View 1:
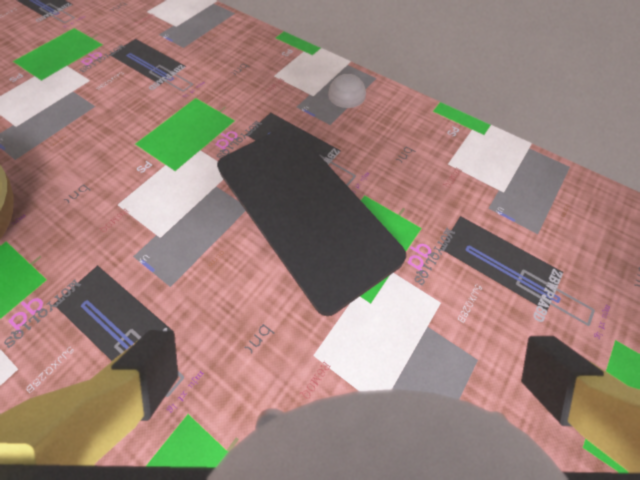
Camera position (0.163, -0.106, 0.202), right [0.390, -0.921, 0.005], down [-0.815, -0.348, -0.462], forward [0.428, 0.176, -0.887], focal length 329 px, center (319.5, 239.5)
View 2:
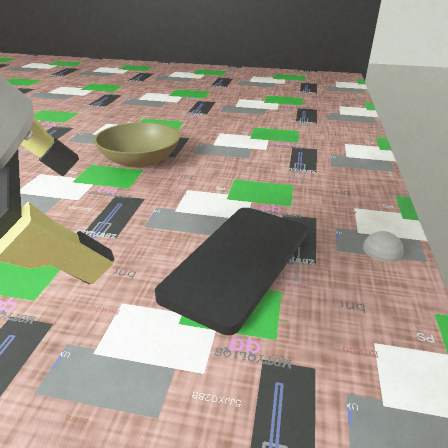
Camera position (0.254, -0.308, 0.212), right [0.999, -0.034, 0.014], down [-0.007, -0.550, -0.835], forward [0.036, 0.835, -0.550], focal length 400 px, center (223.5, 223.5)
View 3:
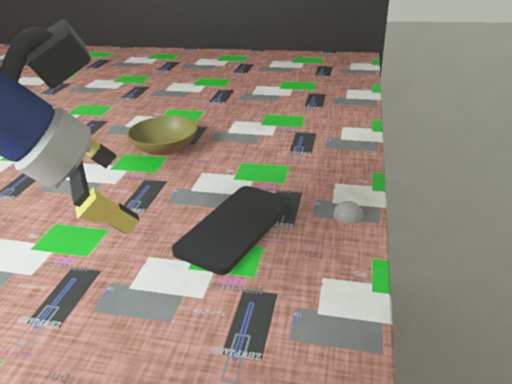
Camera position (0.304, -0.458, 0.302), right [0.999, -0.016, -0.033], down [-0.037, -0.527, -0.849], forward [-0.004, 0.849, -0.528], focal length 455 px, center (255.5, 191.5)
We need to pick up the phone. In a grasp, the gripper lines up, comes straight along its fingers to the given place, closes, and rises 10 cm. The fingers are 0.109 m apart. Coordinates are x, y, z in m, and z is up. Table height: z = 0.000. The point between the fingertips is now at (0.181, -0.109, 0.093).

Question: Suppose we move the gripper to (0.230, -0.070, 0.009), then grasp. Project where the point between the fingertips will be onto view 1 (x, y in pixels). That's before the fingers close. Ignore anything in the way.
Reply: (307, 275)

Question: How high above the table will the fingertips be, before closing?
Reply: 0.009 m

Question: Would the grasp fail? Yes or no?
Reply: Yes

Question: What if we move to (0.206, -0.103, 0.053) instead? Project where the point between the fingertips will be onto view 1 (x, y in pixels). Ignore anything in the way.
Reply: (348, 311)
